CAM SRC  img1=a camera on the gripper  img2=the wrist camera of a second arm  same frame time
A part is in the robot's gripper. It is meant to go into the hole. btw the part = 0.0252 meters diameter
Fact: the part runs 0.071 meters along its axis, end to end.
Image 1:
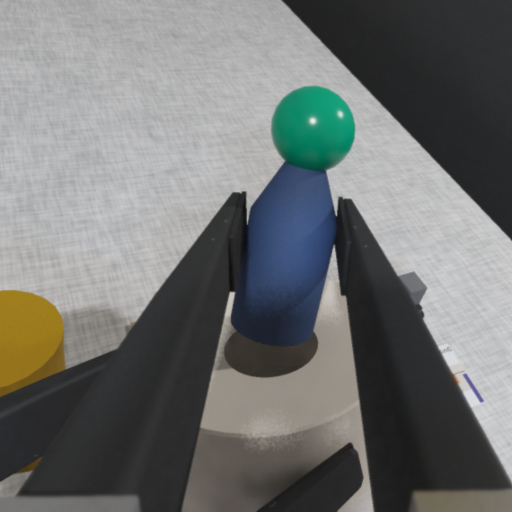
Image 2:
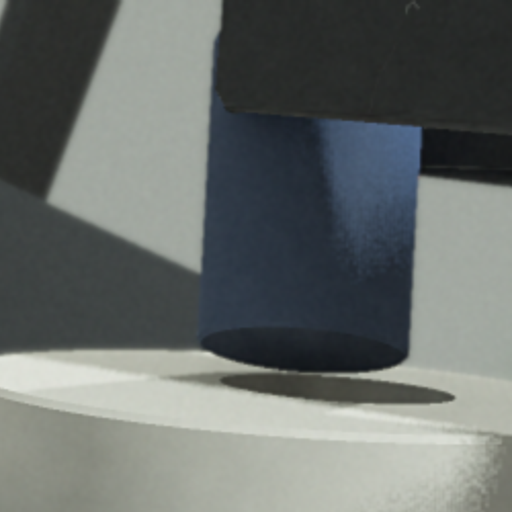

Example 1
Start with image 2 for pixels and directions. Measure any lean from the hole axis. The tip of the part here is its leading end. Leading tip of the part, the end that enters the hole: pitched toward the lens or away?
Toward the lens
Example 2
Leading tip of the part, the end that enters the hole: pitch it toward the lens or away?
Away
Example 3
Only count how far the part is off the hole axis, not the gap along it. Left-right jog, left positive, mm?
-4 mm
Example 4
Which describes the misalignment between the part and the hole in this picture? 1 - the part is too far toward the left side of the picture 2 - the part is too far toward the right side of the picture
1
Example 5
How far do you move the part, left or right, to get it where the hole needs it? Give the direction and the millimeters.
4 mm right
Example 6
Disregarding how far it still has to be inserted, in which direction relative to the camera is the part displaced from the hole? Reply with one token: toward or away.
away
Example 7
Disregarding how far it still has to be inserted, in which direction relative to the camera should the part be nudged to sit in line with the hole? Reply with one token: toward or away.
toward
